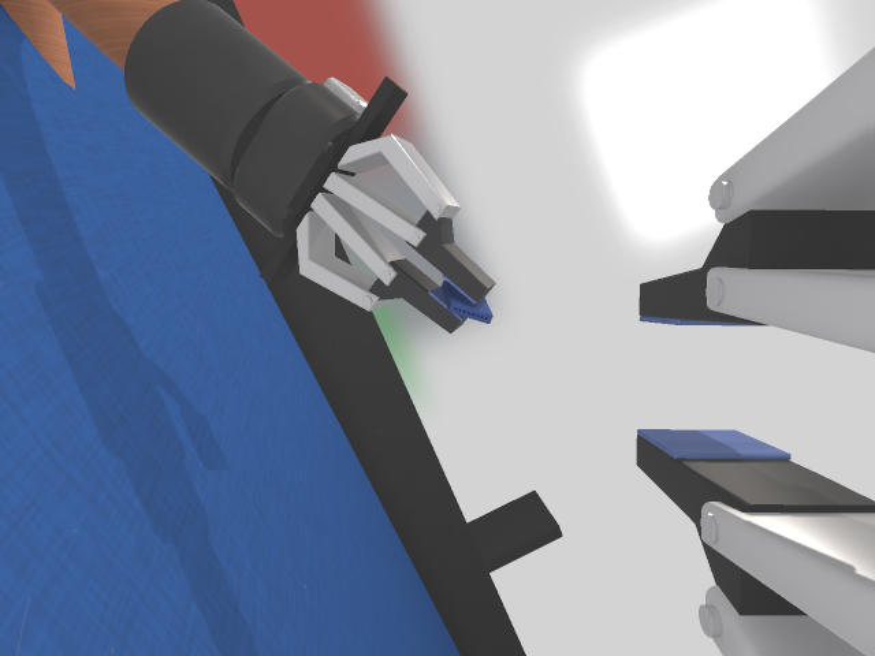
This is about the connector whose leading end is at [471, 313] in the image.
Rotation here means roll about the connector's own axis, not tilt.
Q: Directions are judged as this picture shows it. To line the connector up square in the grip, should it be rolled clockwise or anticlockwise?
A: clockwise
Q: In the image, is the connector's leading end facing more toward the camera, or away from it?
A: toward
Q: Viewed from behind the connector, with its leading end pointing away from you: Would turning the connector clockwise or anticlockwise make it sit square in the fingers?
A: anticlockwise
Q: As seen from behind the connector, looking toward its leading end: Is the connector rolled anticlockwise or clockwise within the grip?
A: clockwise
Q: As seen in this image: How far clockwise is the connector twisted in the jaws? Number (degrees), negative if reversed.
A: -16
